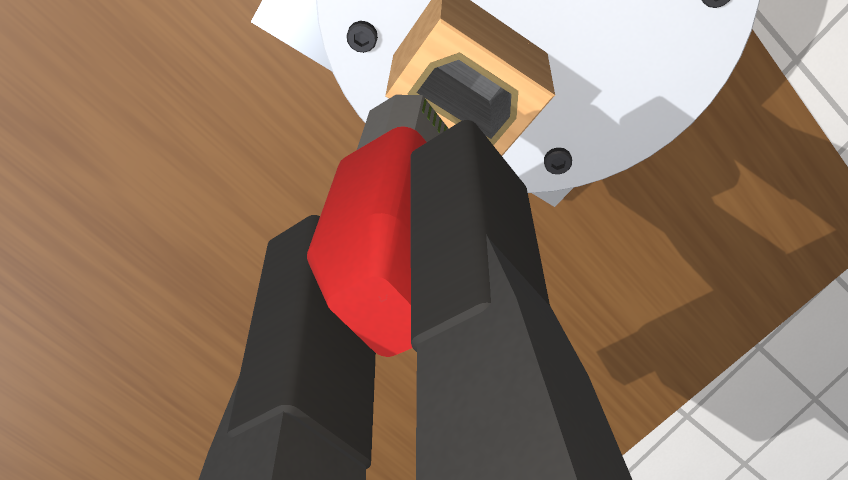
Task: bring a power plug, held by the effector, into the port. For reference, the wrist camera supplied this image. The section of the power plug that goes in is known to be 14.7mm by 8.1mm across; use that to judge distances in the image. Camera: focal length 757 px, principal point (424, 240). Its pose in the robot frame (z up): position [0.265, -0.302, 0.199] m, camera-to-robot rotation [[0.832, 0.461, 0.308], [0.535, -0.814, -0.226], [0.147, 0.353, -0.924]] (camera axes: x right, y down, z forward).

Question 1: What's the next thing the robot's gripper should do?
Tilt the power plug's back end 3 deg to the right, pivoting on its tip. Roll it 20 deg anticlockwise, as seen from its back end. Shift the power plug 7.2 mm to the right and 1.8 mm away from the viewer. Then push it straight in.

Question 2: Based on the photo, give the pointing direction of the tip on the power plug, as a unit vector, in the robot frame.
[0.03, 0.41, -0.91]

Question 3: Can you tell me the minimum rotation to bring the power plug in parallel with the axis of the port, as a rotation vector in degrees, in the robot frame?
[-3, 2, 1]

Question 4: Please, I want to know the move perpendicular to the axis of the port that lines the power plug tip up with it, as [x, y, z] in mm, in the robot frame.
[7.1, 2.1, 0.8]

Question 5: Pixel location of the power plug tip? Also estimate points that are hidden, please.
(421, 133)

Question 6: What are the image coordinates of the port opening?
(469, 96)

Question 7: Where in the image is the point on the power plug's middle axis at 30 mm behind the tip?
(392, 267)

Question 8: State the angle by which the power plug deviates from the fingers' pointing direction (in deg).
7 deg

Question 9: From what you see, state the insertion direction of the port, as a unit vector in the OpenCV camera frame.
[0.05, -0.62, 0.79]

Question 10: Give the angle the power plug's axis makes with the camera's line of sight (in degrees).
32 deg

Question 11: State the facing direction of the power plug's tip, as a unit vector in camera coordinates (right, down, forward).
[0.11, -0.64, 0.76]

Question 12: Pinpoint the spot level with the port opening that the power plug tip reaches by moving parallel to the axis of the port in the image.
(426, 84)

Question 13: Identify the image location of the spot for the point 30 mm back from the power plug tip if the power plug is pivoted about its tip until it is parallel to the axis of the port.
(407, 262)
